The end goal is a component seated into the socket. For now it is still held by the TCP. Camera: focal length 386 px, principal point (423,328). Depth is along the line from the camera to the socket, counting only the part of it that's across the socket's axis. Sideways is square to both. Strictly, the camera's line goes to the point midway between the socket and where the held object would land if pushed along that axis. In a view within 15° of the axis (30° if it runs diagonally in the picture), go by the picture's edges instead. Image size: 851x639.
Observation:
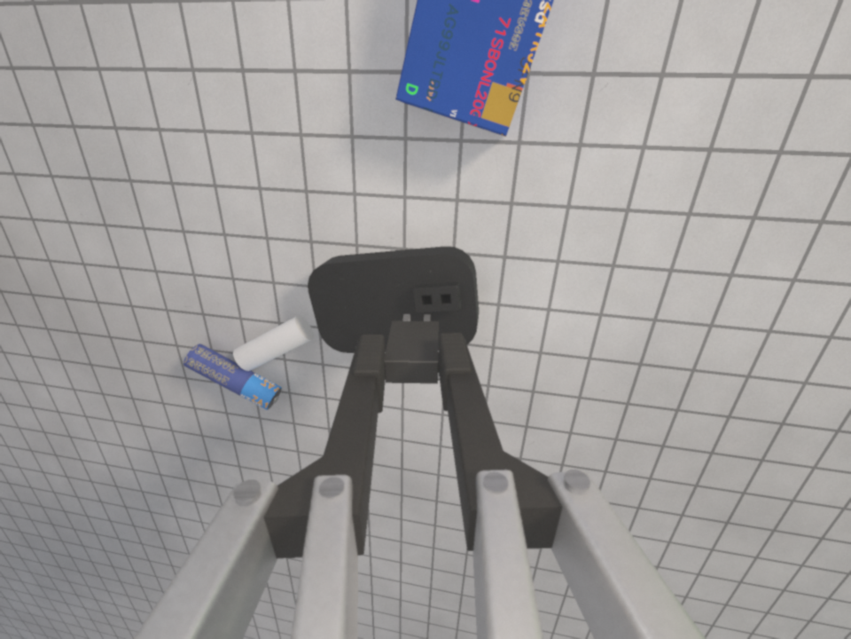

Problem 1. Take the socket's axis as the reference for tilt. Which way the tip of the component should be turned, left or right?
It should be turned to the right.

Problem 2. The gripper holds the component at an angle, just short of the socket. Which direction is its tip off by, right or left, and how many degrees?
Left, 9.9 degrees

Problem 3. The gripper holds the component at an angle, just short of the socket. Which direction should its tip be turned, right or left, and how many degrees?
Right, 9.9 degrees

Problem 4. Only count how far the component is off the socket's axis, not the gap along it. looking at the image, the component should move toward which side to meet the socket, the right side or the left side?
the right side

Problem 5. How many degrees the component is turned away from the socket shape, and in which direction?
7.6° clockwise

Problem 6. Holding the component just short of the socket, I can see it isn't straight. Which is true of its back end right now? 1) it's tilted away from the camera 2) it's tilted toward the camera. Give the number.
1

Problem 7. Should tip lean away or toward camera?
away

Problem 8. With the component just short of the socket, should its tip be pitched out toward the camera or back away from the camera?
Back away from the camera

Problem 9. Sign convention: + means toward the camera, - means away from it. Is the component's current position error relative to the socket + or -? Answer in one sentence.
The error is -.

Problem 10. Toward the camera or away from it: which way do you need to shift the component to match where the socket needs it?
Toward
